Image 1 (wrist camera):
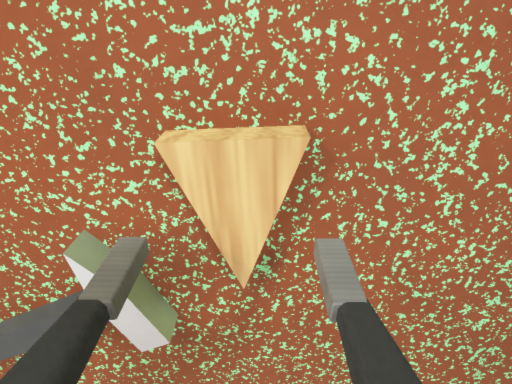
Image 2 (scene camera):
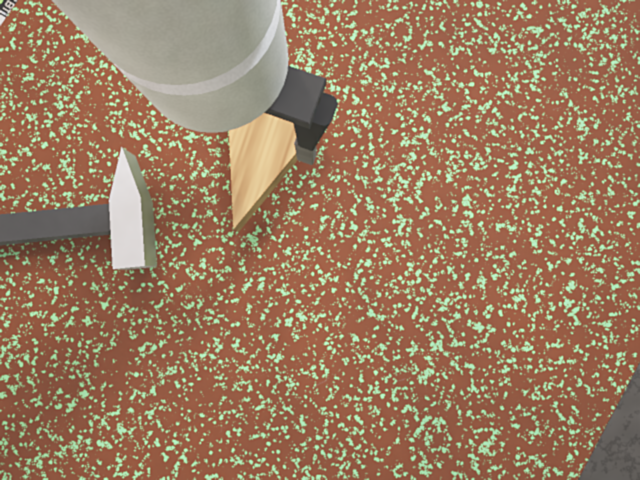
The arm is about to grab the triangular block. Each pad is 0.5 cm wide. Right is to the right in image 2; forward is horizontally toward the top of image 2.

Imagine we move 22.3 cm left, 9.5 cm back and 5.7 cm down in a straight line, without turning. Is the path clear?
No
